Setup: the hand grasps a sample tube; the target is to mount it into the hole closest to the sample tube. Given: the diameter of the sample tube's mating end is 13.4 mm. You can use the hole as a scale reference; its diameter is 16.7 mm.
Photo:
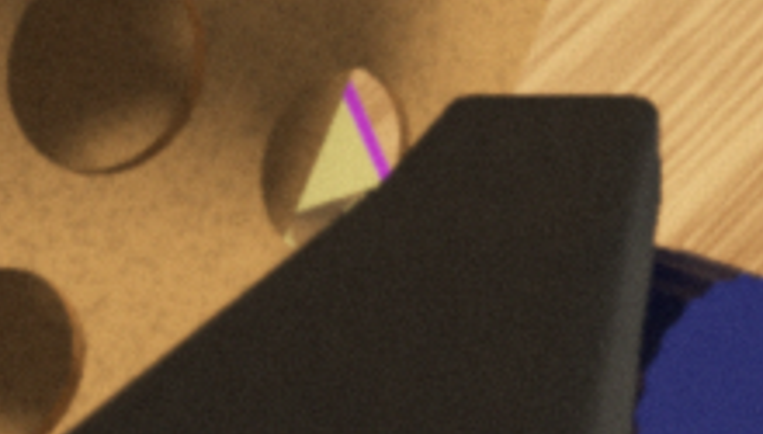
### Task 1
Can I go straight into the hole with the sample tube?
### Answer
No. Swing the sample tube's tail end 7 degrees away from the camera, pivoting on its tip. Move the sample tube 6 mm up in the image and 2 mm away from the camera. Then slide it straight in.
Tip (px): (305, 227)
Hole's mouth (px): (339, 163)
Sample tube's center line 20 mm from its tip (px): (453, 286)
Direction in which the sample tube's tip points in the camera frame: [-0.74, -0.25, 0.62]
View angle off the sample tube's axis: 37 degrees
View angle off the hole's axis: 44 degrees
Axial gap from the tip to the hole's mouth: 2 mm
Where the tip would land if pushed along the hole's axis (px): (291, 221)
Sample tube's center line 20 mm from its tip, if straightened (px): (472, 298)
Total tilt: 7 degrees
